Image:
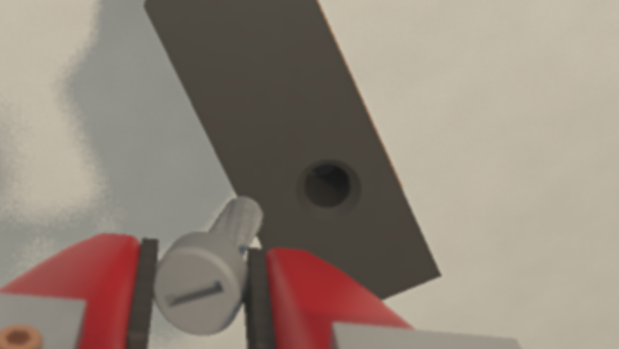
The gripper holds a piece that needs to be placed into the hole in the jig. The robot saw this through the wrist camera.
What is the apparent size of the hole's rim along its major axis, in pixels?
47
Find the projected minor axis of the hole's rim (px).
44
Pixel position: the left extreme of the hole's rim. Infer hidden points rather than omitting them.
[305, 194]
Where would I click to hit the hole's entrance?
[328, 190]
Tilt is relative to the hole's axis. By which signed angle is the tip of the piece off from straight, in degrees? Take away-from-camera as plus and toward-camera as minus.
+6.4°
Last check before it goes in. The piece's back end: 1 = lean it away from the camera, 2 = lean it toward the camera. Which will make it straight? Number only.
1
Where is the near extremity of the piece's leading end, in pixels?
[241, 196]
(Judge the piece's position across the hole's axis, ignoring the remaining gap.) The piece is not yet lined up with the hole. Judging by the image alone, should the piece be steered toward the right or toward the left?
Toward the right
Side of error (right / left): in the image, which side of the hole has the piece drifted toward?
Left
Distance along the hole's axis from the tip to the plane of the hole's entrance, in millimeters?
4.7 mm
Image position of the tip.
[244, 214]
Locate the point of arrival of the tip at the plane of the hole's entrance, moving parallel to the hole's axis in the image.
[243, 200]
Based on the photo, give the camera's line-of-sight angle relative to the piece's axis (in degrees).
27.5
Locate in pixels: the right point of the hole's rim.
[352, 185]
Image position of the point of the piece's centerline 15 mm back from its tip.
[215, 260]
